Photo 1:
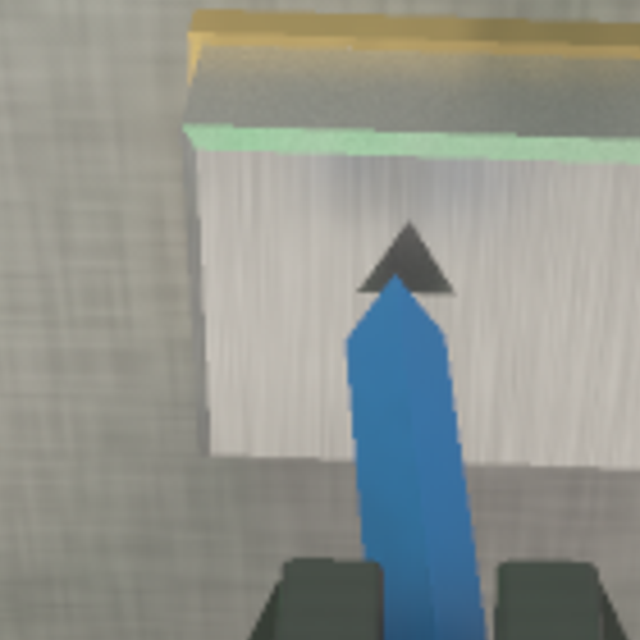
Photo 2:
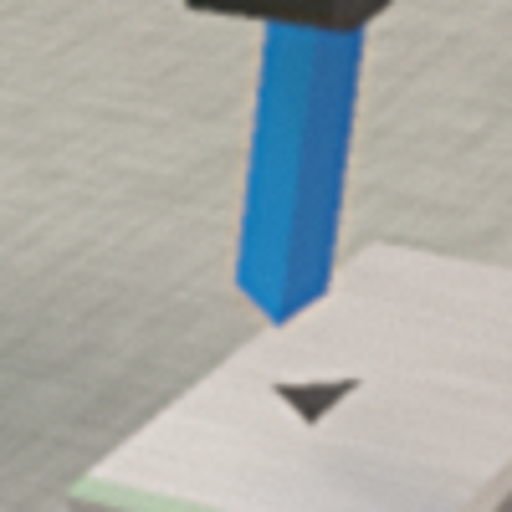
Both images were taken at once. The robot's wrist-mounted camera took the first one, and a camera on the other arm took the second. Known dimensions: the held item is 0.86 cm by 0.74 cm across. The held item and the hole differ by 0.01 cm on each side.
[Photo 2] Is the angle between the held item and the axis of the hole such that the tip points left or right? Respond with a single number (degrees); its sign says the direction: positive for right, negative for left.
-13

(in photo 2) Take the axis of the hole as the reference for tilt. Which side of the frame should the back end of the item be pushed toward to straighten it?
Left

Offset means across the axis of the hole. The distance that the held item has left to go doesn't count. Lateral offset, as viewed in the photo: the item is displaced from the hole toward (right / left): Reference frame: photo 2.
Left

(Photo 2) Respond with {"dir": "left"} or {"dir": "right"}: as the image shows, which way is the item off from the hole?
{"dir": "left"}

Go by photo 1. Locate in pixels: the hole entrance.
(407, 269)

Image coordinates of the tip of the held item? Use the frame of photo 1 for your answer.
(394, 312)

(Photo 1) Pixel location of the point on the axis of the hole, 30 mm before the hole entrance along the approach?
(399, 482)

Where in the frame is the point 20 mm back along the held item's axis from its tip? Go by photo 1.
(415, 497)

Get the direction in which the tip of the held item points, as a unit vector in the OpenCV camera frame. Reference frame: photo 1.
[-0.09, -0.73, 0.68]

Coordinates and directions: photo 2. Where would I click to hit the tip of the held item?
(280, 306)

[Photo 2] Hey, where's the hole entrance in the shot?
(315, 396)

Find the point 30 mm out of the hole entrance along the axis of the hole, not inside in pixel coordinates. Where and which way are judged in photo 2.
(274, 98)

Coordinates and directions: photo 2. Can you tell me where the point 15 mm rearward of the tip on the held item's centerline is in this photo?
(299, 157)

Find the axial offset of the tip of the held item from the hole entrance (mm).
9.6

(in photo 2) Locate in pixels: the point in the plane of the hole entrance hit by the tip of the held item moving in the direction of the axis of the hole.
(292, 397)

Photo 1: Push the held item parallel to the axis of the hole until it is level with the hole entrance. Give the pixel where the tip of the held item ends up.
(397, 251)

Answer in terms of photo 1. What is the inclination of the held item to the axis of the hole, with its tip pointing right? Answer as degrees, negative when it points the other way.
-7

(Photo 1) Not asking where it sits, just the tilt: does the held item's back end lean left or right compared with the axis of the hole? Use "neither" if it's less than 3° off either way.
Right
